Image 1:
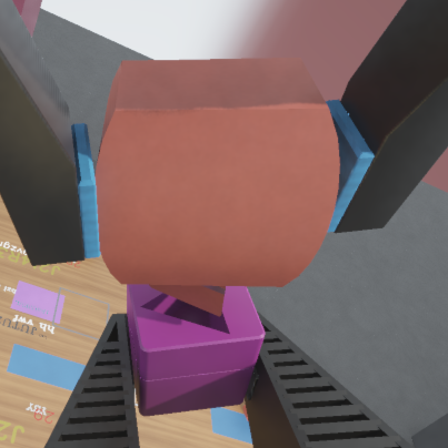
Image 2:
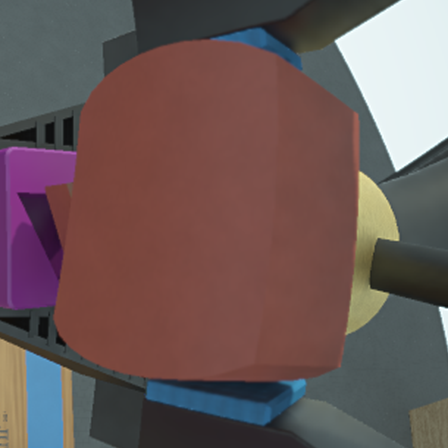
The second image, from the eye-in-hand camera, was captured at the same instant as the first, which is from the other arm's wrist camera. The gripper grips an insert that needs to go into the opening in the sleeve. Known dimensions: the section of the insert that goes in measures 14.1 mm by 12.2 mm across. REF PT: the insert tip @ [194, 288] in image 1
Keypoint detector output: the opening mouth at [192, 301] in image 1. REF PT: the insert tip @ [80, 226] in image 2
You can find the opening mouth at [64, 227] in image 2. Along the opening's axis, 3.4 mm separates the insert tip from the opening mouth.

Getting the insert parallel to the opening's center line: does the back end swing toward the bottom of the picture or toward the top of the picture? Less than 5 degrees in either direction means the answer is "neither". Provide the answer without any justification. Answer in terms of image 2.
neither
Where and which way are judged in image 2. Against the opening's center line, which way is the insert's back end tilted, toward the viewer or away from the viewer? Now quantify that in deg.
Toward, 4 degrees
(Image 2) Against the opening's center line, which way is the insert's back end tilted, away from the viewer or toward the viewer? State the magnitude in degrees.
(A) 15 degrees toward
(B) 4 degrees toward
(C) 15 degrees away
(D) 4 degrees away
B
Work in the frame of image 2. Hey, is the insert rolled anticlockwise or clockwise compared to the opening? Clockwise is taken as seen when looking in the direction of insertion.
Clockwise
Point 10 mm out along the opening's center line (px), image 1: [197, 263]
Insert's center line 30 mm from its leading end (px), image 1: [209, 135]
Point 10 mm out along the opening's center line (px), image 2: [112, 226]
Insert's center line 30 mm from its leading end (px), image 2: [257, 223]
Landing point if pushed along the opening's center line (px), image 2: [64, 226]
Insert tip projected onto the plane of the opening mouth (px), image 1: [192, 300]
